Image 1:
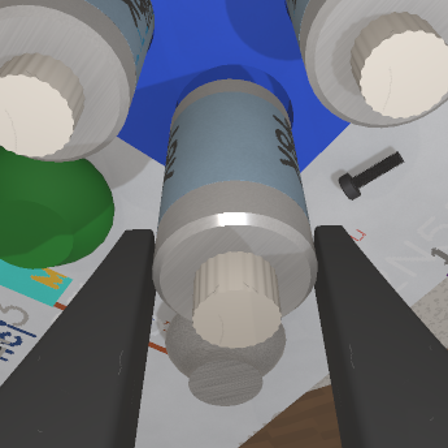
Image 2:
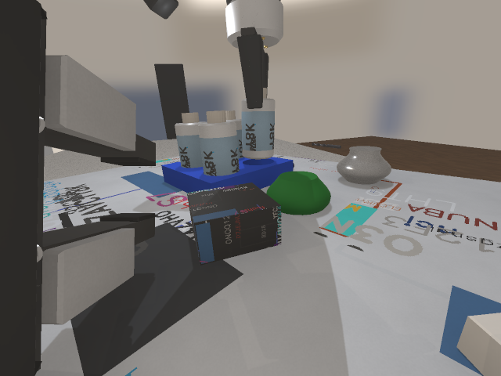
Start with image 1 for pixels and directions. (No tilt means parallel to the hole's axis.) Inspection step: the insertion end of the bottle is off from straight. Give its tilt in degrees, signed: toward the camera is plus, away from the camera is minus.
2°
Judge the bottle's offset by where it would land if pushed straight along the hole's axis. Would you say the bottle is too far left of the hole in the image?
Yes
